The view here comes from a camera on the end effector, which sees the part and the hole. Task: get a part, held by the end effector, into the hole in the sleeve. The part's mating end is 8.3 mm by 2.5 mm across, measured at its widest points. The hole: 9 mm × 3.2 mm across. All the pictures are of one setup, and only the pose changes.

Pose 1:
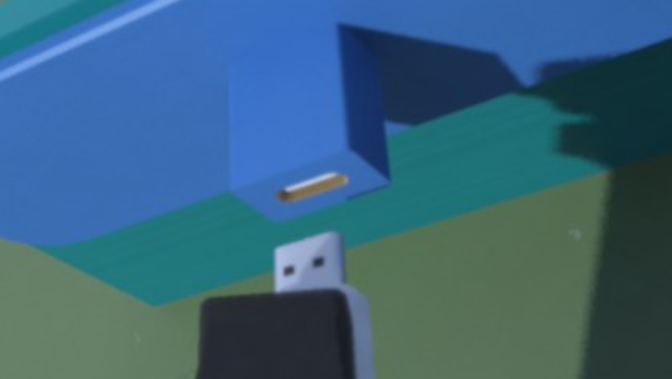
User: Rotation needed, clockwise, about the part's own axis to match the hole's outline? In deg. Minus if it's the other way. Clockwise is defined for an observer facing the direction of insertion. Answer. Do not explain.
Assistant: -1
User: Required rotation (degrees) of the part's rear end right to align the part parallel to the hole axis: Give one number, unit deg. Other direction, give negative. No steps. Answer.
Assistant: 1
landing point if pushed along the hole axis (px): (305, 182)
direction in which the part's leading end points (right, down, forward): [-0.01, -0.79, 0.61]

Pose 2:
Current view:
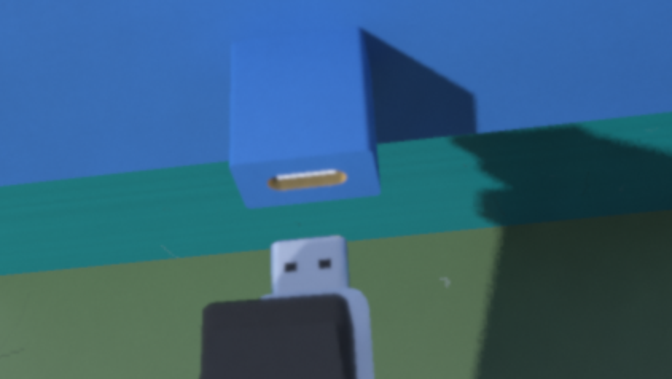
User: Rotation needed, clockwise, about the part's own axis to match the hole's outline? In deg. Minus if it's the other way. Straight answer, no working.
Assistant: 0
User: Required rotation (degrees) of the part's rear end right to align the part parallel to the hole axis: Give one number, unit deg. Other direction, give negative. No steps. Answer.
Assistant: 0
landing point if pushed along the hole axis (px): (306, 180)
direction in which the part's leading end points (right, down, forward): [-0.01, -0.79, 0.61]

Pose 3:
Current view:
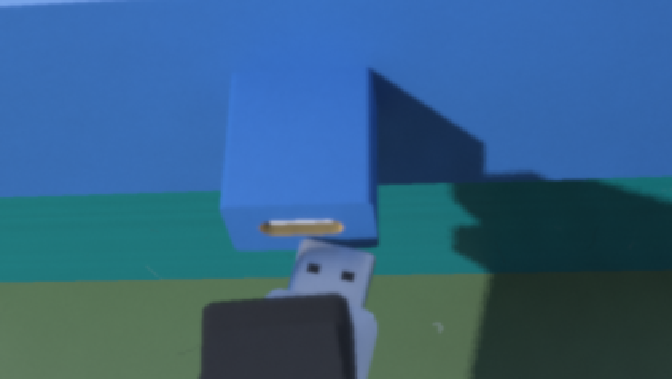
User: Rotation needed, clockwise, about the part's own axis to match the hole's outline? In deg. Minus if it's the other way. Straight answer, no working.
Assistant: -4
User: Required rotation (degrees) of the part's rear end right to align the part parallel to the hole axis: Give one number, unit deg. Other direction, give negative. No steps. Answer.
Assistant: 13
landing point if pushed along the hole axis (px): (338, 240)
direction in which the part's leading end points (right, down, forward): [0.27, -0.79, 0.54]

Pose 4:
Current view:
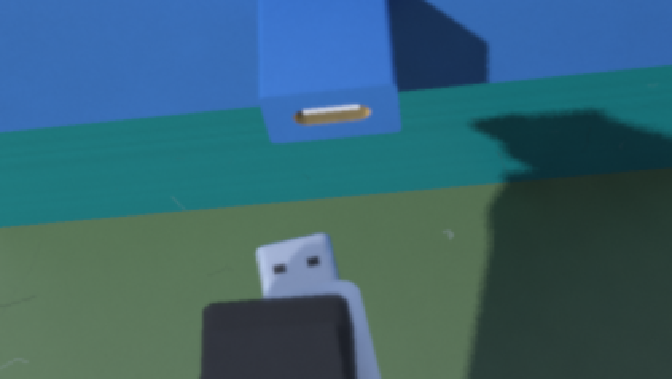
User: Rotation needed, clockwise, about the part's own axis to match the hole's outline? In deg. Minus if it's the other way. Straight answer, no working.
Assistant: 0
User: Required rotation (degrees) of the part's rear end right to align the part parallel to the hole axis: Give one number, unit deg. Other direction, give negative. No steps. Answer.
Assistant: -9
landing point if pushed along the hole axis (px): (289, 120)
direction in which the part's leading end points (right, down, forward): [-0.16, -0.76, 0.64]

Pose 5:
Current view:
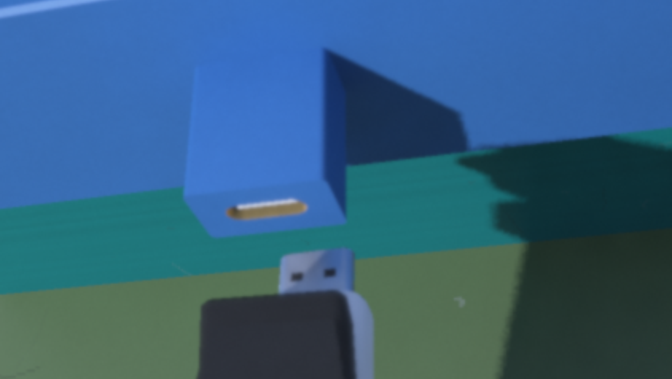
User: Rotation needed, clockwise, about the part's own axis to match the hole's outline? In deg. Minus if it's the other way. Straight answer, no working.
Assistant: 1
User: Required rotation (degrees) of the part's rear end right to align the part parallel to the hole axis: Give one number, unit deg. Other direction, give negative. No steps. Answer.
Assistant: 2
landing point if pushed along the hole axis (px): (318, 230)
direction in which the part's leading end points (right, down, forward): [0.07, -0.68, 0.73]

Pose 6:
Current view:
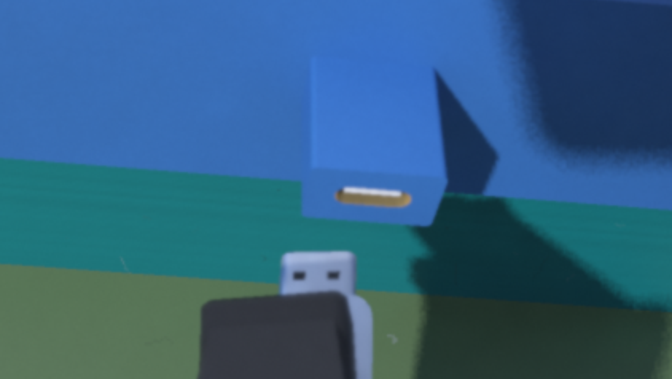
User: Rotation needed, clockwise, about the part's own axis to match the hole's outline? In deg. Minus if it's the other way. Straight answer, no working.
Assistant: 15
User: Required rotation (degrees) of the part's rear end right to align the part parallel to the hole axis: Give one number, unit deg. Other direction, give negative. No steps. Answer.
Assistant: 3
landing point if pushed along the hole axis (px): (318, 186)
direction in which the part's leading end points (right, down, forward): [0.09, -0.67, 0.73]

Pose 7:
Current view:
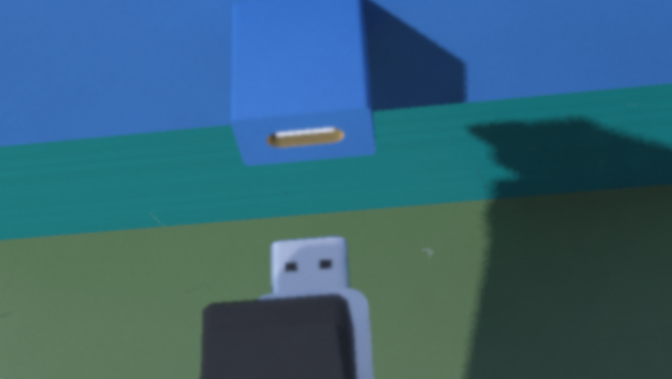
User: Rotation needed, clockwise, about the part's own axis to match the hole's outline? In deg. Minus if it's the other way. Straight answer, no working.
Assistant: 0
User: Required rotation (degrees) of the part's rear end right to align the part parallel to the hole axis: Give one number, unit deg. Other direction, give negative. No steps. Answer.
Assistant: 0
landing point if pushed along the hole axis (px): (304, 137)
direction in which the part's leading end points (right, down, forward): [-0.01, -0.79, 0.61]

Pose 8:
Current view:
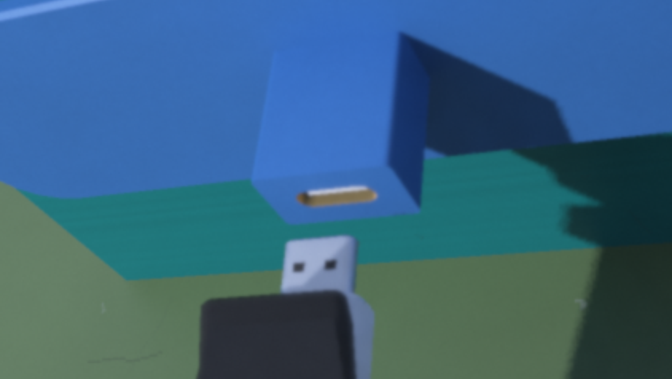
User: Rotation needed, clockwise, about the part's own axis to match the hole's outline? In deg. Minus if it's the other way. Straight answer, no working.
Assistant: 1
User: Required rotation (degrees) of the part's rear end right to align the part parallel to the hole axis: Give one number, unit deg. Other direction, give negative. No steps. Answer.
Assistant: -2
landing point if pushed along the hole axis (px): (326, 212)
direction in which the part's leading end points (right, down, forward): [0.12, -0.83, 0.54]
